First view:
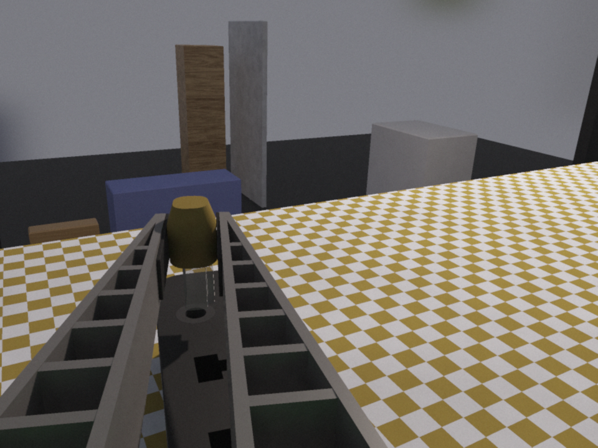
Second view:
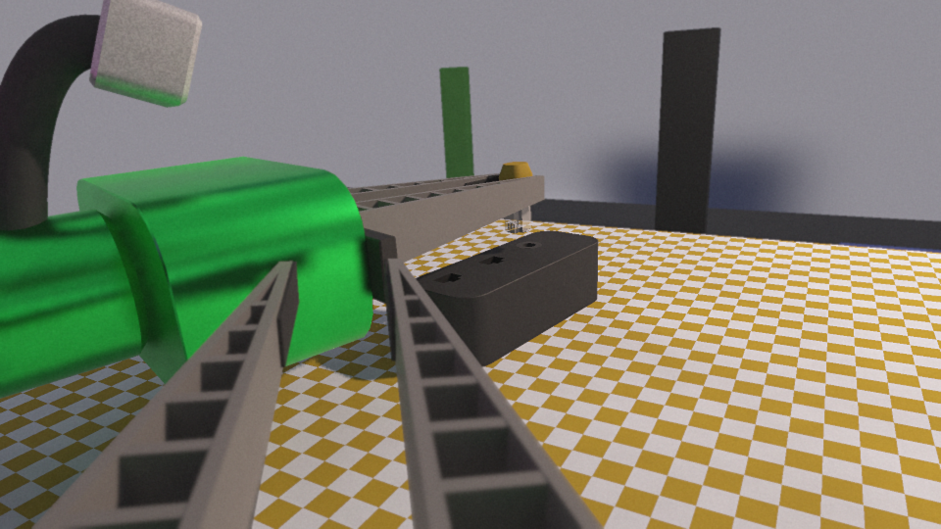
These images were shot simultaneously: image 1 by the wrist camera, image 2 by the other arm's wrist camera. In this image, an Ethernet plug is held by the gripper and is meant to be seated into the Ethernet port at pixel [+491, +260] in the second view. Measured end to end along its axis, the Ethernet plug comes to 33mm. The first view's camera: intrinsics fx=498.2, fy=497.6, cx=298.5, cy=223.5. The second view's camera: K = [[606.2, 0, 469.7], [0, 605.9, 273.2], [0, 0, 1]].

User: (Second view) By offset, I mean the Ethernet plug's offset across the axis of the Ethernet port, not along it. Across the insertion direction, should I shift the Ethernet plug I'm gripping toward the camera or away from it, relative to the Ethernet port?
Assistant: I should shift it toward the camera.

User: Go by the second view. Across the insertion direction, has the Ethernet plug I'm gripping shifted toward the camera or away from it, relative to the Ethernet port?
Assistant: It has shifted away from the camera.

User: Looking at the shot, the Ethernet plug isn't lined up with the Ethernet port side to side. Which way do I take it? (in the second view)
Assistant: Left

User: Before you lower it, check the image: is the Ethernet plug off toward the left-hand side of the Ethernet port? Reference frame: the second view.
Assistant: No
